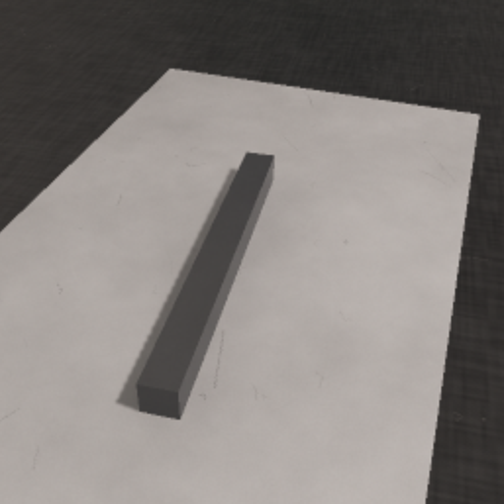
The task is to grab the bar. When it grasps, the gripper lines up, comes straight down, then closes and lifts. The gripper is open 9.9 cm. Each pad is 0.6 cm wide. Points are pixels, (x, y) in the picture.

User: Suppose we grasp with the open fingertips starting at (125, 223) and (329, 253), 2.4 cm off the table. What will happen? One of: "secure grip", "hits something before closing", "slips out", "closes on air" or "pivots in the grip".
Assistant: closes on air
